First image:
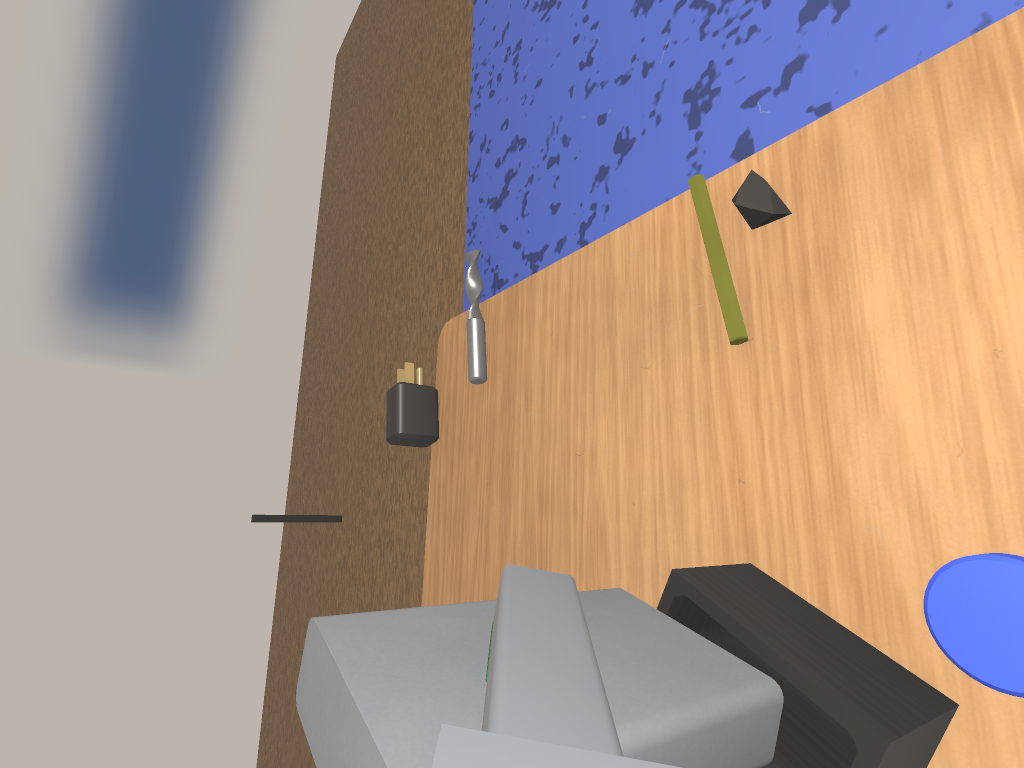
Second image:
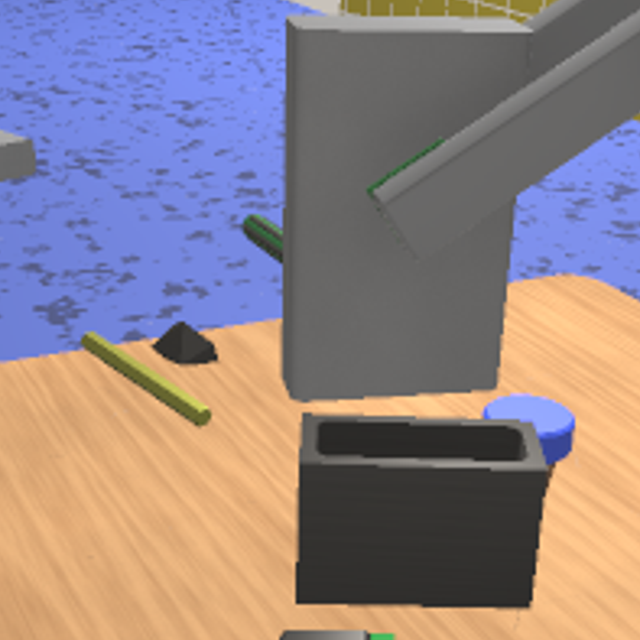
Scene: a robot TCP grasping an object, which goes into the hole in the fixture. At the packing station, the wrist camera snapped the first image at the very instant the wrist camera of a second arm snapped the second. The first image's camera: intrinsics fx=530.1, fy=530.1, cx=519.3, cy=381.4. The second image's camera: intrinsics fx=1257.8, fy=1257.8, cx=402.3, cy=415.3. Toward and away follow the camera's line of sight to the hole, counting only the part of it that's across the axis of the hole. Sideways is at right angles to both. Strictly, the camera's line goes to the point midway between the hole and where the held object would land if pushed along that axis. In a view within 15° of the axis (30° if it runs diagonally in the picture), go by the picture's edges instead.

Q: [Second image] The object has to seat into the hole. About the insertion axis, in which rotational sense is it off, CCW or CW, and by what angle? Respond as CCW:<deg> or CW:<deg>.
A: CCW:12
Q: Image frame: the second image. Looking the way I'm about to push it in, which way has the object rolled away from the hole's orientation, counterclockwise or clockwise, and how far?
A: Counterclockwise, 12°.
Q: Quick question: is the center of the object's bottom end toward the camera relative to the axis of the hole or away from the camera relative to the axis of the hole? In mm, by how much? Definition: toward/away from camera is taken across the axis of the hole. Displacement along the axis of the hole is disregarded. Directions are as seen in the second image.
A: Away, 1.3 mm
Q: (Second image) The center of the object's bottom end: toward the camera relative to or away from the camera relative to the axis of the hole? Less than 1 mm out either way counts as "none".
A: Away
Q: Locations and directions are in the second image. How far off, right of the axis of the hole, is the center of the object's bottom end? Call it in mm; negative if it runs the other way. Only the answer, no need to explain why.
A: -8.3
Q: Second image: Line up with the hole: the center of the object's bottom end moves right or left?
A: Right
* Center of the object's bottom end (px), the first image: x=679, y=662
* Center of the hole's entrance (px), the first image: x=741, y=685
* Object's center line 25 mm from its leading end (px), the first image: x=602, y=680
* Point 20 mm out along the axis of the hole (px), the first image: x=688, y=701
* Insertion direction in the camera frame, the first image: [0.81, 0.15, 0.56]
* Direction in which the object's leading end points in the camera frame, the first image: [0.81, 0.15, 0.56]
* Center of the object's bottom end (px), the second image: x=389, y=380
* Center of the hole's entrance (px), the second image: x=421, y=440
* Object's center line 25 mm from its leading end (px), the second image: x=395, y=278
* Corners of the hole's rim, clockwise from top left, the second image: x=316, y=420, x=520, y=426, x=530, y=462, x=315, y=455
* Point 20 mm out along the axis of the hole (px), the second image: x=426, y=363
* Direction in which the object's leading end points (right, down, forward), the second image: [-0.06, 0.89, 0.45]
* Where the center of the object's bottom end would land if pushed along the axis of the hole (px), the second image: x=386, y=436
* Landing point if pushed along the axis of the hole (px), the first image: x=716, y=654
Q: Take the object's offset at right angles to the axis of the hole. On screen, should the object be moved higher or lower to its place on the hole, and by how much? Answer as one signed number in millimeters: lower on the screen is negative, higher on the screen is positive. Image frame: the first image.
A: -7.5 mm
